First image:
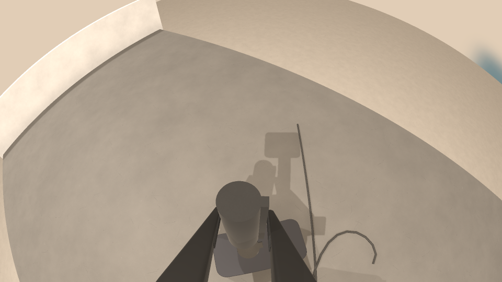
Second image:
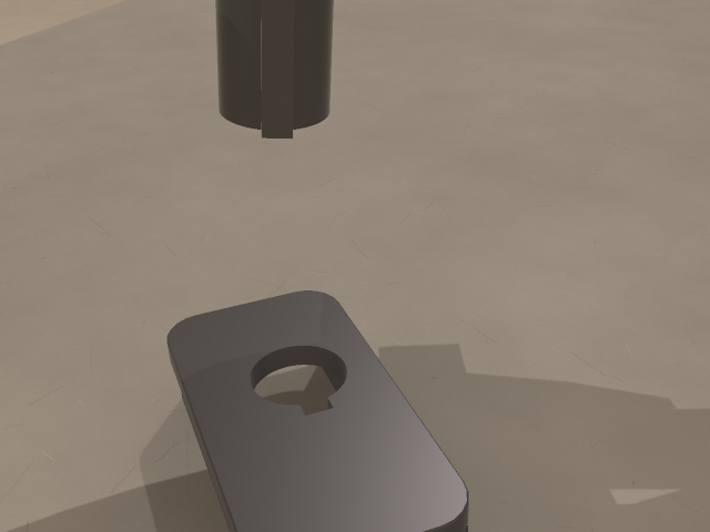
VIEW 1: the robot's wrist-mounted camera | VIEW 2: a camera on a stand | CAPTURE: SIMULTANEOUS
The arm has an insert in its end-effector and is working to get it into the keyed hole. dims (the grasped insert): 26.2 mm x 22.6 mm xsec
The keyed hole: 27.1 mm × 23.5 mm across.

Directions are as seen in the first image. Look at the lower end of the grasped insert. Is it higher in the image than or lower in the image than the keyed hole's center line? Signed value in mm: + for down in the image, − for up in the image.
0.1

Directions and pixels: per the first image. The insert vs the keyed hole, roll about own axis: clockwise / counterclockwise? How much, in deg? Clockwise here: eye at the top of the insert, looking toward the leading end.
Clockwise, 15.0 degrees

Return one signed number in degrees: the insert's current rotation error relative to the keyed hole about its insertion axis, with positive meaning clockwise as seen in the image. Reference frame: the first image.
15.0

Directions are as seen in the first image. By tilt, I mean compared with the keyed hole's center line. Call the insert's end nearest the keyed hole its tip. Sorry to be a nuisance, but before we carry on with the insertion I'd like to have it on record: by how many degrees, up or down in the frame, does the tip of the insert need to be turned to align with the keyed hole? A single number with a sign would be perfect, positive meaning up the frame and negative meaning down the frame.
+4.9°

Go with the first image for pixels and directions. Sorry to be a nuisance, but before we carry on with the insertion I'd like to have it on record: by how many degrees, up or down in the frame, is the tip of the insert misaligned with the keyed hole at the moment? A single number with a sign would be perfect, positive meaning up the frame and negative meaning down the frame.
-4.9°

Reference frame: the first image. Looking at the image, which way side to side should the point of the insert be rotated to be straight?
Right

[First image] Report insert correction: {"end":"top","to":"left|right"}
{"end":"top","to":"left"}
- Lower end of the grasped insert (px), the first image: [243, 234]
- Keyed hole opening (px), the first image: [248, 247]
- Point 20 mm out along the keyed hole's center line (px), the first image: [247, 244]
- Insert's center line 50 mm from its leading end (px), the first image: [239, 207]
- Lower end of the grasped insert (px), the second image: [274, 108]
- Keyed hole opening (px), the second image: [298, 374]
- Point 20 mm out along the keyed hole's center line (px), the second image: [292, 304]
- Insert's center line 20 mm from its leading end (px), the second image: [274, 10]
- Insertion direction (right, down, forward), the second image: [0.04, 0.86, 0.51]
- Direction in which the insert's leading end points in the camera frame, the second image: [-0.05, 0.85, 0.52]
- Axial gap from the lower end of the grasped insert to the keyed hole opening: 67.4 mm
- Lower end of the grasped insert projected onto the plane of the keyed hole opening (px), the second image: [298, 373]
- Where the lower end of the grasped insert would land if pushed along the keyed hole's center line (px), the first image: [247, 247]
